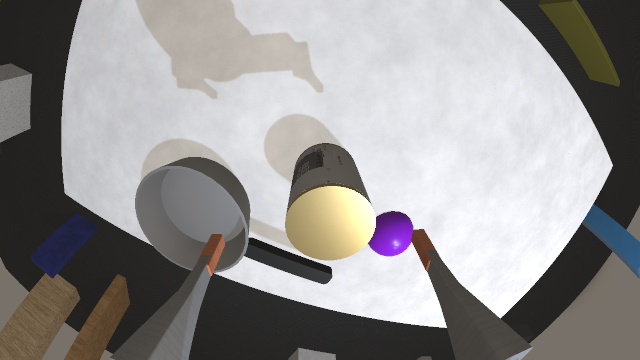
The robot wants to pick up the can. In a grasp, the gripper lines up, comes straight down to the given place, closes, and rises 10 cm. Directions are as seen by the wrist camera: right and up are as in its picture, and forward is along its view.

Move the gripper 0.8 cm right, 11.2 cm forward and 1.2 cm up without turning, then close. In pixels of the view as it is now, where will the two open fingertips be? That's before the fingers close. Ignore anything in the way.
(275, 199) and (378, 197)

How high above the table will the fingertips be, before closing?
7.0 cm

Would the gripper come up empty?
No

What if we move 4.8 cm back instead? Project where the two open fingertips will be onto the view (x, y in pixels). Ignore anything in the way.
(177, 268) and (456, 262)

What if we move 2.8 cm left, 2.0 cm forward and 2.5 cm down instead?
(198, 267) and (353, 270)

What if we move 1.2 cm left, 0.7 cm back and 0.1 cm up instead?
(198, 238) and (394, 236)

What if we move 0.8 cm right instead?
(238, 240) and (425, 234)
